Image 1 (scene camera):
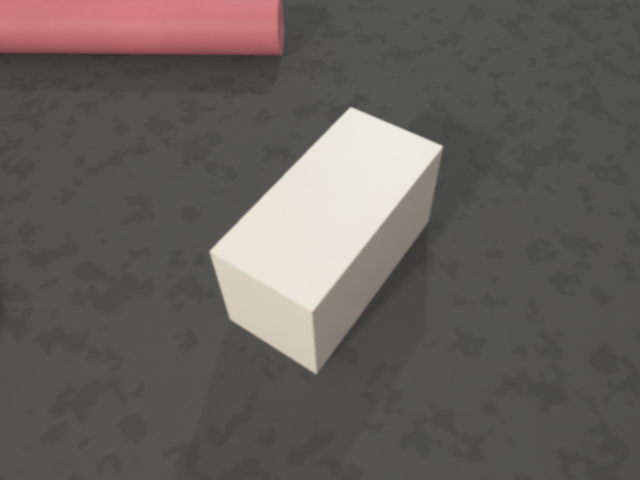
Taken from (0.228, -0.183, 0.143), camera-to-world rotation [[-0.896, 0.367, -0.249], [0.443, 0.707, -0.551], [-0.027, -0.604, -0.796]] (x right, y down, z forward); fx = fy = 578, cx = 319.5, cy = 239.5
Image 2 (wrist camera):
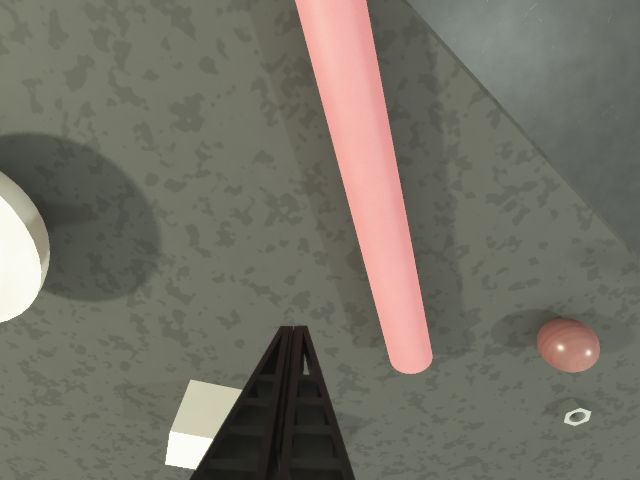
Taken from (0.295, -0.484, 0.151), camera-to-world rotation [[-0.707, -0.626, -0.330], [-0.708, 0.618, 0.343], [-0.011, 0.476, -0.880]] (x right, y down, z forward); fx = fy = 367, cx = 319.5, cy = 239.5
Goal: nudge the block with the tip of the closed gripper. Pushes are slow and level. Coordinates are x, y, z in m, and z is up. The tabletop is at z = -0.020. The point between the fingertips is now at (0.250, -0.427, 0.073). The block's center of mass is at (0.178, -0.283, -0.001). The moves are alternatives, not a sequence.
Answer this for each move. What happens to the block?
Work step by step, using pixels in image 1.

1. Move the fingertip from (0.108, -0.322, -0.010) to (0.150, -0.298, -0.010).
Center of mass: (334, 234)
Path: (447, 113) to (384, 190)
The line of the push goes through the center of mass.
That leaves almost no lever to turn it.
Answer: It slides along with almost no turn.

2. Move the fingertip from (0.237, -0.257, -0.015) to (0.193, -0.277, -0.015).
Center of mass: (334, 234)
Path: (190, 401) to (302, 288)
Looking along the push, its line passes 0.001 m left of the center of mass.
That leaves almost no lever to turn it.
Answer: It slides along with almost no turn.
